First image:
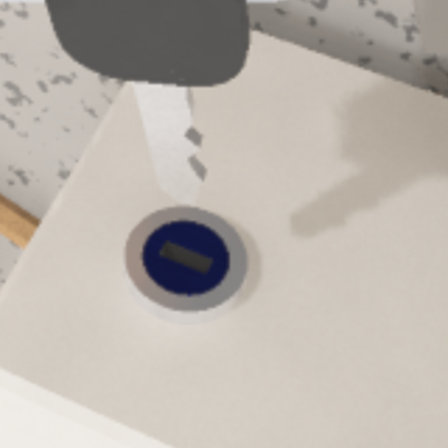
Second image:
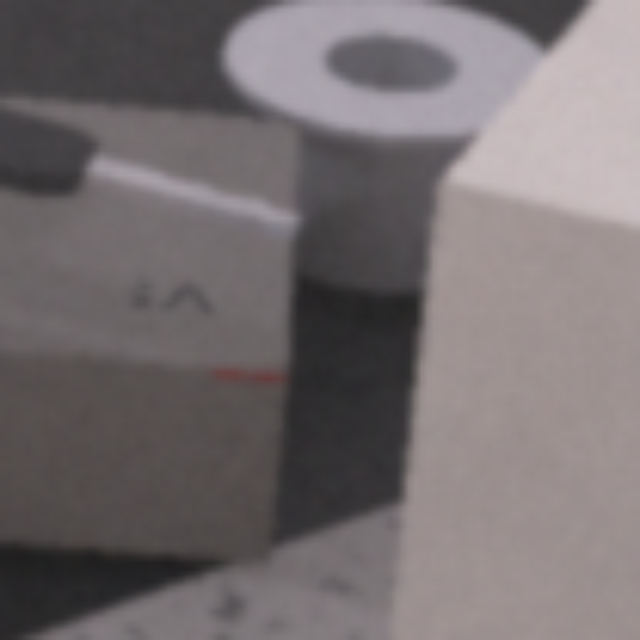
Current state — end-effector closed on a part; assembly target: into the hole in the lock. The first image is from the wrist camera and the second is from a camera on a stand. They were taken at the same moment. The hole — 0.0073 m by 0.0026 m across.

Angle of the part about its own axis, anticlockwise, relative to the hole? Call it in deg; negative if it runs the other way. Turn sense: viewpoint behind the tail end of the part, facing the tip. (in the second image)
10
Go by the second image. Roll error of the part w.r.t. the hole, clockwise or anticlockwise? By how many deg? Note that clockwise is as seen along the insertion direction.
Anticlockwise, 10°
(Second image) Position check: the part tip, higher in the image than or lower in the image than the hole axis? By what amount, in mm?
Higher, 4.2 mm
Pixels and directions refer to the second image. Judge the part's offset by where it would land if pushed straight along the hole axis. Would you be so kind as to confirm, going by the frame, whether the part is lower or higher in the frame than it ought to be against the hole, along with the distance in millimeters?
Higher, 4.2 mm
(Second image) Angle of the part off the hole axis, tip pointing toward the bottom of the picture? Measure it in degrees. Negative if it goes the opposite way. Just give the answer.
1
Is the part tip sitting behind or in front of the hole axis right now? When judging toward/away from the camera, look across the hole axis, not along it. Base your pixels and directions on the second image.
In front
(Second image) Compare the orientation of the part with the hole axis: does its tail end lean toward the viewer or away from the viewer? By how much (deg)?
Toward, 12°
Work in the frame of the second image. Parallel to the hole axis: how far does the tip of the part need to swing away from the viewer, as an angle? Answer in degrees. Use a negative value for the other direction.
-12
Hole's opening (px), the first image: [185, 257]
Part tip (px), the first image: [189, 197]
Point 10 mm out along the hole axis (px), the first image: [190, 216]
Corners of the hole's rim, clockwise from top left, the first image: [166, 240], [213, 260], [206, 274], [158, 254]
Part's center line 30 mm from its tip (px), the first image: [155, 52]
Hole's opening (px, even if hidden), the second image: [450, 301]
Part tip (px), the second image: [297, 227]
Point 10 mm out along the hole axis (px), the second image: [372, 282]
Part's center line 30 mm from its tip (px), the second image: [59, 162]
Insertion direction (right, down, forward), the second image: [0.94, 0.20, -0.27]
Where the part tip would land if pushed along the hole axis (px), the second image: [456, 266]
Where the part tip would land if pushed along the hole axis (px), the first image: [179, 283]
